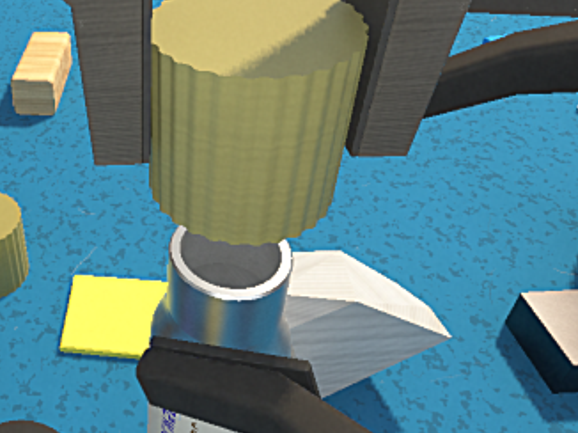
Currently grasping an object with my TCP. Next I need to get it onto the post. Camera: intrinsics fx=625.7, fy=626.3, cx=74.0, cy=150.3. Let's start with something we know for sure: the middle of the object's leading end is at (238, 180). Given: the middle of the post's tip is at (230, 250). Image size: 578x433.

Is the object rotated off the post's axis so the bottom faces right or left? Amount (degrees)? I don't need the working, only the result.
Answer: right, 1°

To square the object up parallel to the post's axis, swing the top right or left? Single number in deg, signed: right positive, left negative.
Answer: +1

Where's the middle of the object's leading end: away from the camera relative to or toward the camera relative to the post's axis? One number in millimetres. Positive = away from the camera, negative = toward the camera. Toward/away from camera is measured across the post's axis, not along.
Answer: -11.3

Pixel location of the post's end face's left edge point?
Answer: (171, 240)

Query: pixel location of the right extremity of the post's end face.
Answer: (291, 259)

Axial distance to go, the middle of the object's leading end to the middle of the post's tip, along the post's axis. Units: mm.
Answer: 28.9 mm

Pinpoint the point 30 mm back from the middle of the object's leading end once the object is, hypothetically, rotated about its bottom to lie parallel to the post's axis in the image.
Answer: (258, 22)

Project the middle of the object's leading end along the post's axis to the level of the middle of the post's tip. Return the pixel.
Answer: (224, 290)

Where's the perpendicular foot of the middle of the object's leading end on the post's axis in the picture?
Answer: (243, 142)

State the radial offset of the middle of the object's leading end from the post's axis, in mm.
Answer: 11.3 mm
